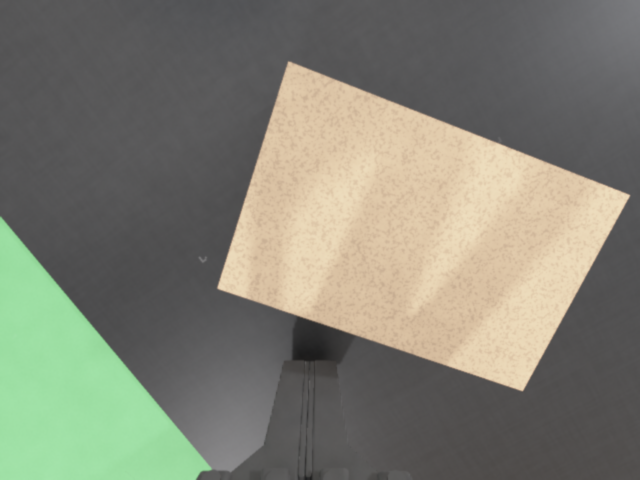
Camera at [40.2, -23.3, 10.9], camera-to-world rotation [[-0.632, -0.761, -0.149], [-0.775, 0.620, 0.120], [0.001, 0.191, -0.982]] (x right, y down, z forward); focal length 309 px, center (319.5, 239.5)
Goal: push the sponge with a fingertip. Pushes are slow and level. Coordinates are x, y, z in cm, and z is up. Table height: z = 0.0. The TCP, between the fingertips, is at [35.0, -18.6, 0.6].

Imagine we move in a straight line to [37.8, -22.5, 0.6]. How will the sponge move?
It slides, and turns clockwise by about 10° (seen from above).
